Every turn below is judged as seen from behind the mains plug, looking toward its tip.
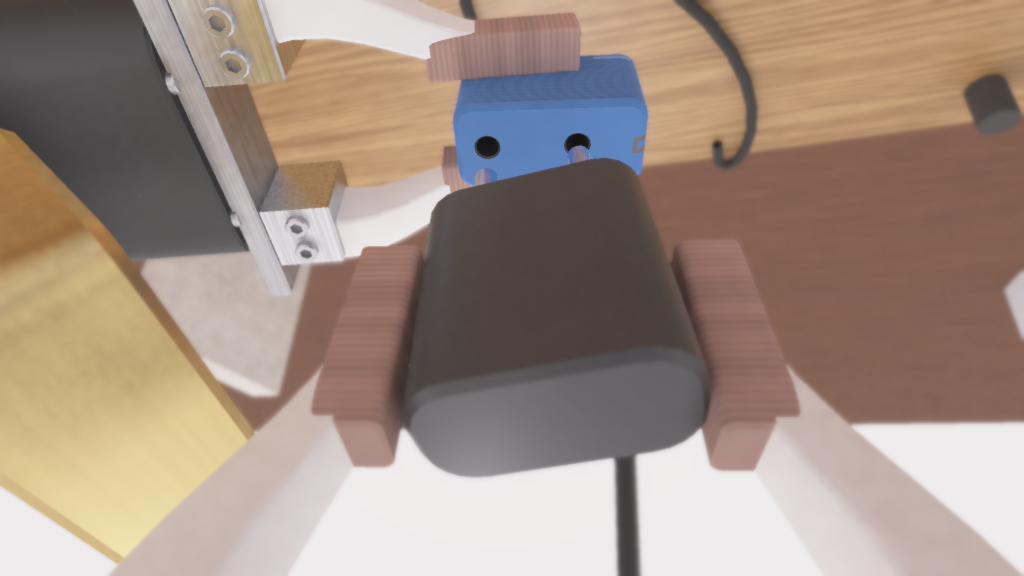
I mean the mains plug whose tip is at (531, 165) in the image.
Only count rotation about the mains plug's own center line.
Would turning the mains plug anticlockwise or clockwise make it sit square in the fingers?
Clockwise
